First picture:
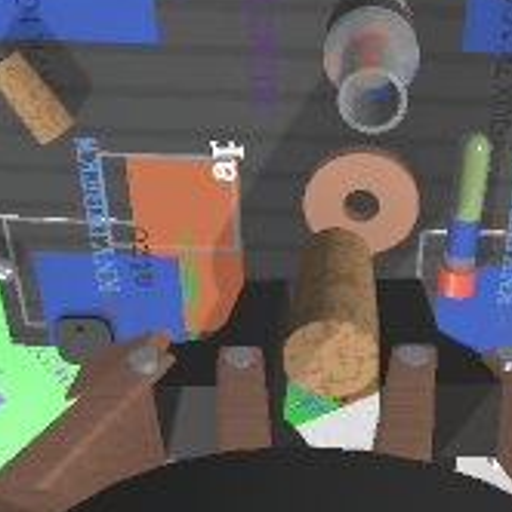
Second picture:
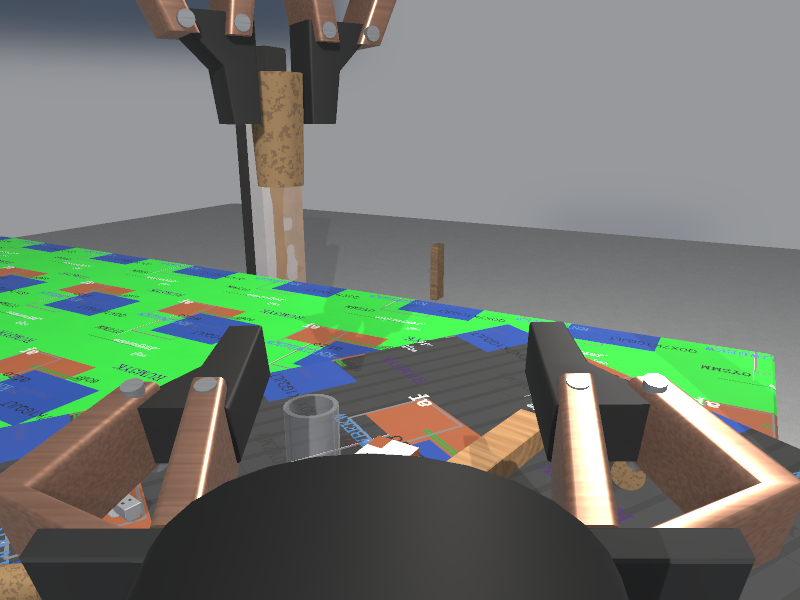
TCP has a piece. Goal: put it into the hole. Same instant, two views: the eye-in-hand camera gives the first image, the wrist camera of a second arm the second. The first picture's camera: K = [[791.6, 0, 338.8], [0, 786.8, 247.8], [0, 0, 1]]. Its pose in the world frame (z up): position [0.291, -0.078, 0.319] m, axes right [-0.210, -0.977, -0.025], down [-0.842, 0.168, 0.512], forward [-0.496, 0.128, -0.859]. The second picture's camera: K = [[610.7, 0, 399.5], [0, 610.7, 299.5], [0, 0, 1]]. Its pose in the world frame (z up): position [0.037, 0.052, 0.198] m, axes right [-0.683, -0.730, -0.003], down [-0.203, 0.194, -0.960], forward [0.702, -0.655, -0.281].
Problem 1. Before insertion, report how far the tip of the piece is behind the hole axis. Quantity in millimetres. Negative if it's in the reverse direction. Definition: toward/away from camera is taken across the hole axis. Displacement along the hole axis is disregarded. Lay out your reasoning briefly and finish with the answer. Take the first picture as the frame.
The first picture: tip at (336, 257), hole at (372, 101)
The second picture: tip at (281, 185), hole at (311, 405)
Let g be the gap along the axis, d the offset away from the first picture's camera, and s the offset to the right in the first picture
s ≈ -8.4 mm
In the first picture it looks 32.0 mm out along the axis: 0.35 g + 0.94 d + 0.05 s = 32.0
In the second picture it looks 70.2 mm out along the axis: 0.9 g - 0.4 d + 0.16 s = 70.2
Solving: g = 81.4 mm, d = 4.2 mm
Answer: 4.2
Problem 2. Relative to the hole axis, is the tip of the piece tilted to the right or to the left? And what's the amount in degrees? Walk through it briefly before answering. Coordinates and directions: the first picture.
Tip at (336, 257)
30 mm back along its center line: (331, 346)
If it were straight, that would be at (331, 346)
The difference has a component of 0.0 px to the right
At about 5.68 px/mm, that's 0.0 / 5.68 = 0.0 mm
Its tail end leans asin(0.0 / 30) = 0° that way
Answer: 0°
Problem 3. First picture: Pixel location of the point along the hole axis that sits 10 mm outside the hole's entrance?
(373, 113)
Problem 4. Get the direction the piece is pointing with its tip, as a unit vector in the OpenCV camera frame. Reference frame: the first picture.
[0.02, -0.51, 0.86]
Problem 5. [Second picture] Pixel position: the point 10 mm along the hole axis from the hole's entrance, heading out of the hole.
(309, 380)
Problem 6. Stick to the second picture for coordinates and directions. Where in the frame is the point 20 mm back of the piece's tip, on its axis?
(277, 120)
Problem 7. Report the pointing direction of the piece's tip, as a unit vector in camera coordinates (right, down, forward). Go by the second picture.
[0.00, 0.96, 0.28]
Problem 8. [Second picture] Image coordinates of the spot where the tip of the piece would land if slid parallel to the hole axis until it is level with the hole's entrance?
(294, 415)
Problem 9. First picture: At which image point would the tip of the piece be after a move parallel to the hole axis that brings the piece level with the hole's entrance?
(344, 115)
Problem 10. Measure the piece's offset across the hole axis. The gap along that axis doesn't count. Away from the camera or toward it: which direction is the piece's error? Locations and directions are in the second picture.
Toward the camera.
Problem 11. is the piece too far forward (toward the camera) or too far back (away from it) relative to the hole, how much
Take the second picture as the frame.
too far forward, 7.2 mm
